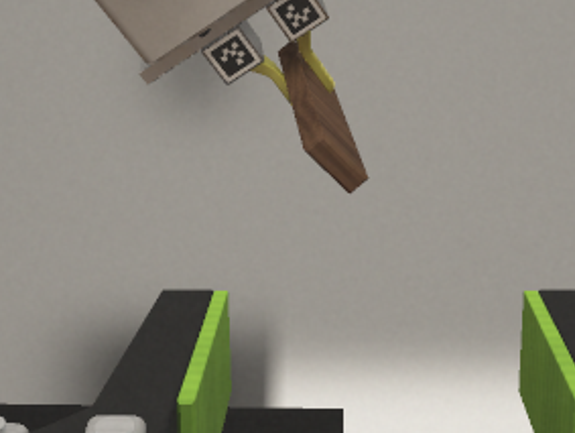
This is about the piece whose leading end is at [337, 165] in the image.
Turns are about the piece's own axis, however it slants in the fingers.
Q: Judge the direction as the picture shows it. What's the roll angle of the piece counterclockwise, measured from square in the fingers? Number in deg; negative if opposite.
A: +8
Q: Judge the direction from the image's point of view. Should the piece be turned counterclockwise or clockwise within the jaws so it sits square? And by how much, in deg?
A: Clockwise, 8°
